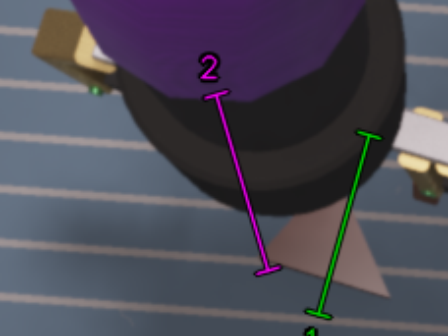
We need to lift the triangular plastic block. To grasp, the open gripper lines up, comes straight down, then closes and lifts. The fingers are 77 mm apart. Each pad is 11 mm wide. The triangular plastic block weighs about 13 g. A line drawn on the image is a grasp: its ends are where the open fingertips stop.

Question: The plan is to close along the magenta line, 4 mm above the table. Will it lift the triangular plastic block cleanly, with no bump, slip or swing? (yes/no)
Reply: no
